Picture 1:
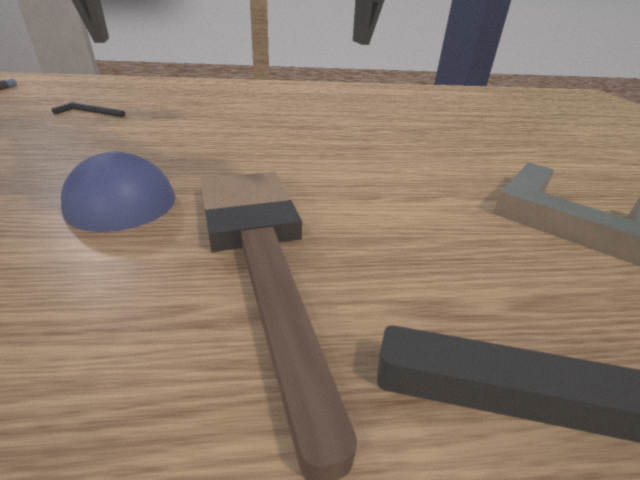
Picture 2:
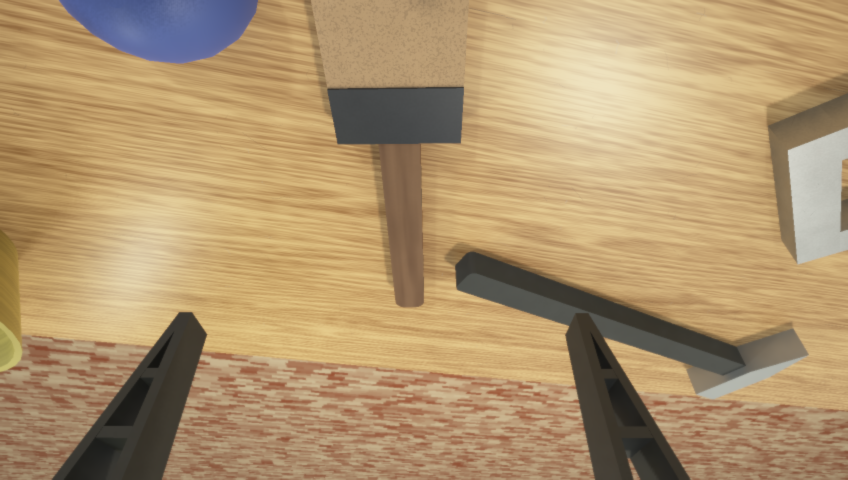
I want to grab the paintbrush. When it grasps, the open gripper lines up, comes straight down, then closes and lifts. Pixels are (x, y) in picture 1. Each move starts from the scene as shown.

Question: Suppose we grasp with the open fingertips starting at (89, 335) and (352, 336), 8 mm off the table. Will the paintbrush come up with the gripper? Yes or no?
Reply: Yes

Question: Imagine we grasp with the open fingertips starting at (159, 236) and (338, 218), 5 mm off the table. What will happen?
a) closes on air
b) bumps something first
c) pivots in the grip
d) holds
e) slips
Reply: d

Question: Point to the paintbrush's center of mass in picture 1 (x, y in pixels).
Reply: (259, 241)
